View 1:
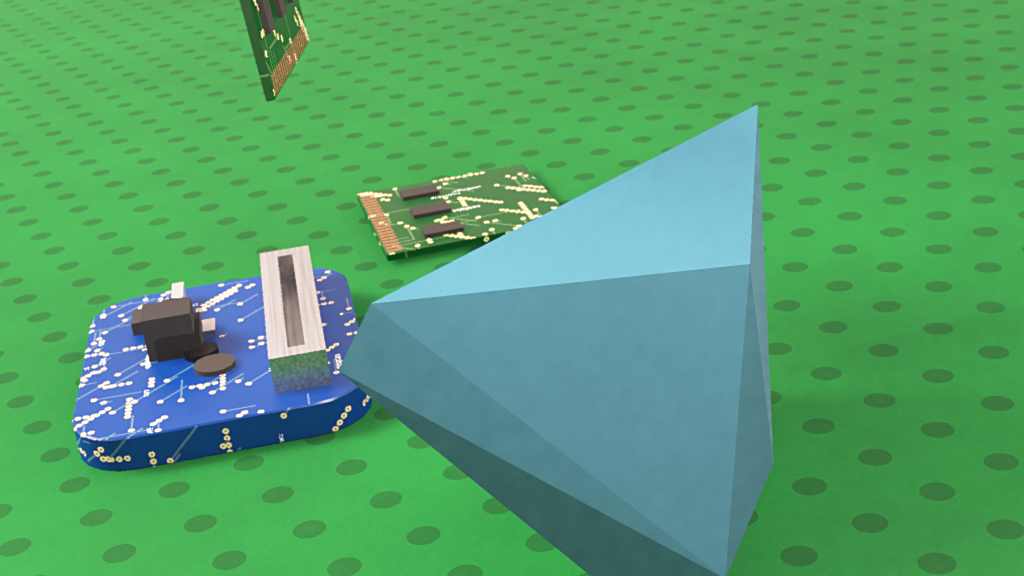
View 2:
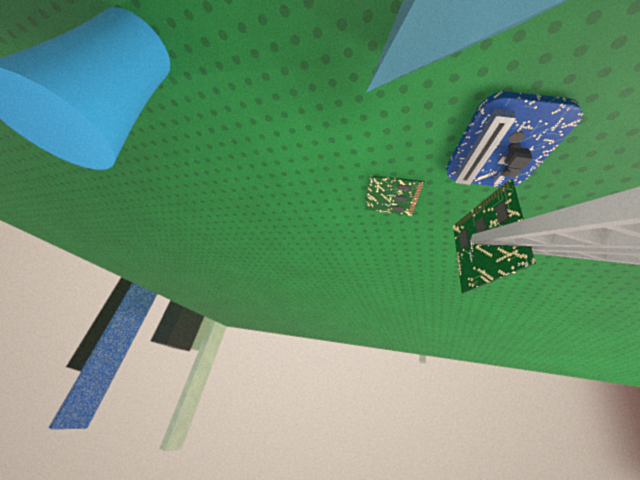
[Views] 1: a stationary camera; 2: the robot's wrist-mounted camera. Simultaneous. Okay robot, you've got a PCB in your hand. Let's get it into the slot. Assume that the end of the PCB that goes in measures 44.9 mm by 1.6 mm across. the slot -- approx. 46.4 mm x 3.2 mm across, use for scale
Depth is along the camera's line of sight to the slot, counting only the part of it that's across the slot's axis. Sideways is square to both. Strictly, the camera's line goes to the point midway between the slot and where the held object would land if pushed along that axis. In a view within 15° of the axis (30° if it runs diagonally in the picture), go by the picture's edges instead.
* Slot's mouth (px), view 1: (290, 297)
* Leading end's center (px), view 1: (289, 69)
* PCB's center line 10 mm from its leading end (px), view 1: (275, 15)
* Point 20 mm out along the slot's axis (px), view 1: (272, 200)
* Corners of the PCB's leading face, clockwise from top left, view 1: (301, 44), (309, 42), (276, 99), (266, 101)
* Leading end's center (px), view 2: (478, 205)
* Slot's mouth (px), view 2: (481, 155)
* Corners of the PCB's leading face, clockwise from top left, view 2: (453, 224), (509, 179), (512, 179), (455, 225)
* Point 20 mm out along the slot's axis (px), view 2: (484, 178)
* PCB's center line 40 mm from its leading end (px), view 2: (491, 274)
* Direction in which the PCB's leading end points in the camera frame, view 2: [0.12, -0.88, 0.46]
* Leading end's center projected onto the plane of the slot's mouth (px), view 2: (472, 148)
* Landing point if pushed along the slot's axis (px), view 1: (328, 297)

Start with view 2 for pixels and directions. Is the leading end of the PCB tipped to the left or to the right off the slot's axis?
Left

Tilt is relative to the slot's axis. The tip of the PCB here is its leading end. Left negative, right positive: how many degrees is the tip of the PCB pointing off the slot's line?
-3°

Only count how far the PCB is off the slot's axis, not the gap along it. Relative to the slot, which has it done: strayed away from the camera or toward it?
toward

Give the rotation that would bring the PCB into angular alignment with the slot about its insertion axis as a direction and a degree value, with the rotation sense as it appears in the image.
anticlockwise 10 deg

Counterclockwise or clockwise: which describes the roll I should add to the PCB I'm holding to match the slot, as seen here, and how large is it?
Counterclockwise, 10°.

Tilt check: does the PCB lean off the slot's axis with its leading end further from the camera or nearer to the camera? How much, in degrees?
Nearer, 5°

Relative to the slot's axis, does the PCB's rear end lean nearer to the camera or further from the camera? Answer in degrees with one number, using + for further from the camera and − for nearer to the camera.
5

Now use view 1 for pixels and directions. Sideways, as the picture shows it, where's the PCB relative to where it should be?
Too far right

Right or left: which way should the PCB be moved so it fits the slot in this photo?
left

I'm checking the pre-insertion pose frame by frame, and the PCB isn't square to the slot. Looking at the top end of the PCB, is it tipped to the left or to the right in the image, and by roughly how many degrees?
To the left, about 5°

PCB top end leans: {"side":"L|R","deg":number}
{"side":"L","deg":5}
